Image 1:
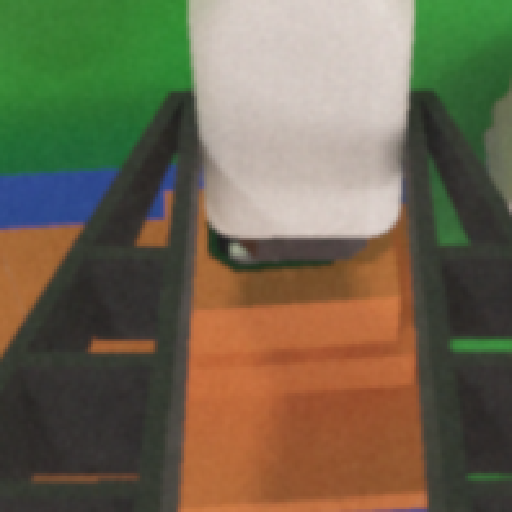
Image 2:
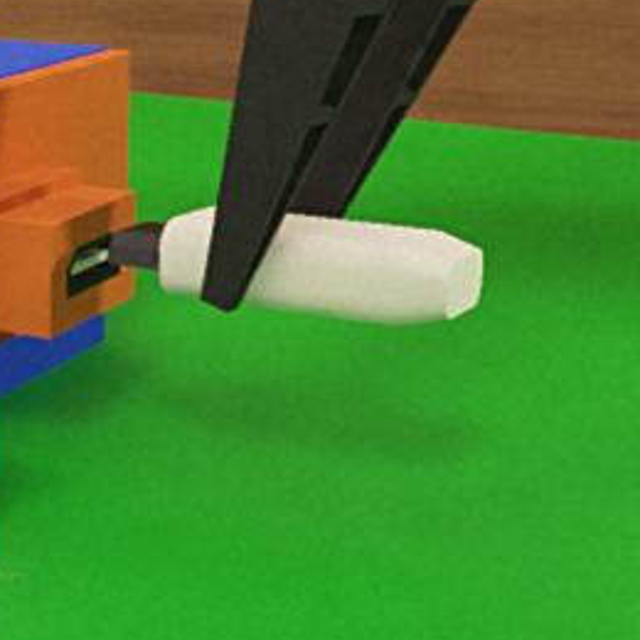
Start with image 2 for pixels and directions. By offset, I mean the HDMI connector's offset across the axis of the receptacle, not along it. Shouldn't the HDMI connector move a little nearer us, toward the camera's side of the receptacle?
No

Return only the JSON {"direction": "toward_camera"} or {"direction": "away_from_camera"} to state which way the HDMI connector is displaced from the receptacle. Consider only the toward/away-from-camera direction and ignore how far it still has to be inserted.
{"direction": "toward_camera"}

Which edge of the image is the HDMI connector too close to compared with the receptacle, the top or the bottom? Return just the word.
top

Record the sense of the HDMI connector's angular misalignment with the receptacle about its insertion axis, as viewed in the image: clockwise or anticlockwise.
clockwise

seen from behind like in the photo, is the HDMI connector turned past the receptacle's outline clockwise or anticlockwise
clockwise

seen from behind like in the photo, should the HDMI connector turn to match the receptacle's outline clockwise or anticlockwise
anticlockwise
